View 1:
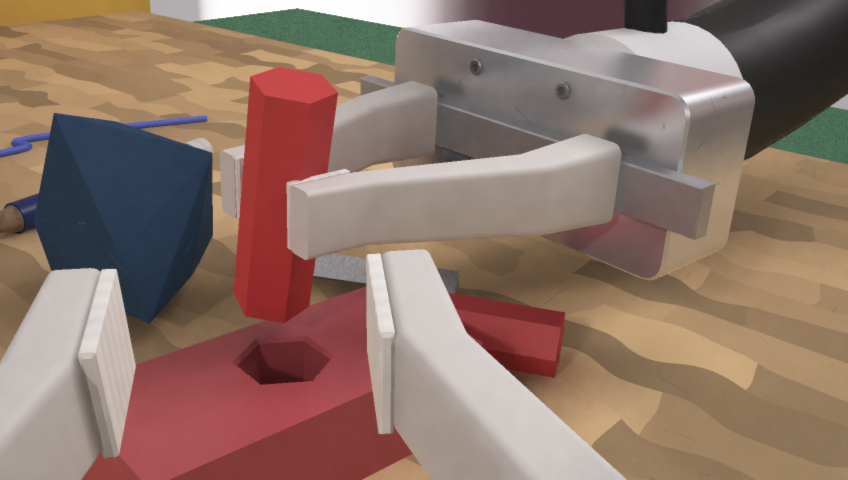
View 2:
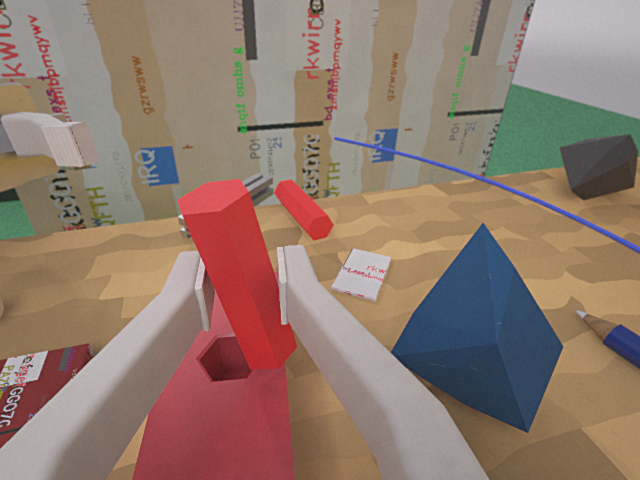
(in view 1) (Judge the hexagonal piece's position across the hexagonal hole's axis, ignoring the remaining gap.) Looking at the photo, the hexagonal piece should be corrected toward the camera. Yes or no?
Yes
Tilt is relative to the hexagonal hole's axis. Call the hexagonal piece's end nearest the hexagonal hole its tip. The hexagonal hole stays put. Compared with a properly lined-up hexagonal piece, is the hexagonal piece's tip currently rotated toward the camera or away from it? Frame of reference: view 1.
The tip is rotated 10° away from the camera.
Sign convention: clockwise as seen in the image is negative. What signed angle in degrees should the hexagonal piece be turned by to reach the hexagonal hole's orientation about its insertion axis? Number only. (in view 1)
14
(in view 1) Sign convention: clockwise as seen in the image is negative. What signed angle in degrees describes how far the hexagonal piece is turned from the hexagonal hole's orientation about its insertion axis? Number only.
-14
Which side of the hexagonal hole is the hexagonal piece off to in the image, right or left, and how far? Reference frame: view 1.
Left, 2.9 mm
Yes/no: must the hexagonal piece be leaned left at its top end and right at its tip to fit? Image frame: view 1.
yes
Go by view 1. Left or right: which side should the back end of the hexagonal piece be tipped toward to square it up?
Left
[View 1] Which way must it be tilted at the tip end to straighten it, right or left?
right
